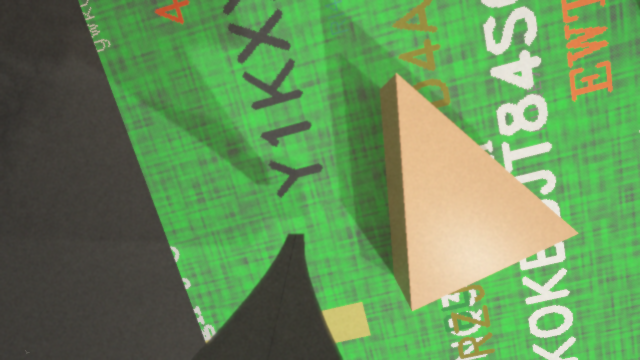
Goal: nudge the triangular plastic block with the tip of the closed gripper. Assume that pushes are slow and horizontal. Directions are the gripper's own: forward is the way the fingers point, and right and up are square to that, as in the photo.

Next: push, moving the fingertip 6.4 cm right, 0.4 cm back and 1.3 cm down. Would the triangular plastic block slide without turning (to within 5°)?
No.
